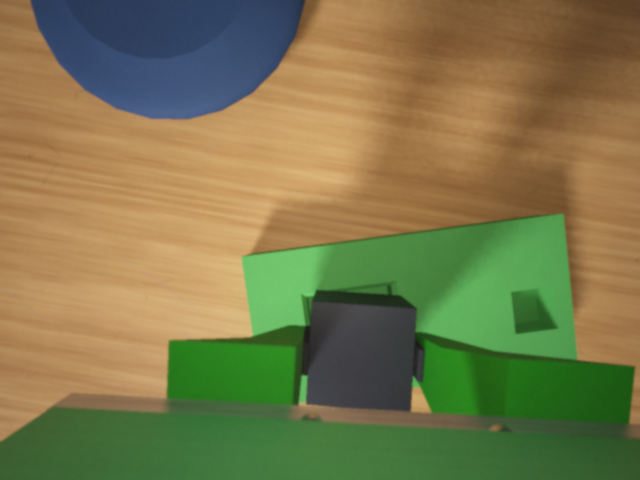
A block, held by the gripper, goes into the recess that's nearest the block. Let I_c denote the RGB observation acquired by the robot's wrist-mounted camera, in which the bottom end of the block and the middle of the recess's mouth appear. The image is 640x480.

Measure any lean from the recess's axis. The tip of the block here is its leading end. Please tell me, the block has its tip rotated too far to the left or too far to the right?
Too far to the right.
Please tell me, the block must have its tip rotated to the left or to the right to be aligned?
To the left.
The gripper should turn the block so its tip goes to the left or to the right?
So the tip goes to the left.
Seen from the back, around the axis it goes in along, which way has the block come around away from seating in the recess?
Clockwise
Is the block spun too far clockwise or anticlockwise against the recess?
clockwise
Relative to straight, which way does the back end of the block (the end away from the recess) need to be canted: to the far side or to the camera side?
Far side
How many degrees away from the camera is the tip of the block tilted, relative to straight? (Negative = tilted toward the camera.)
3.8°
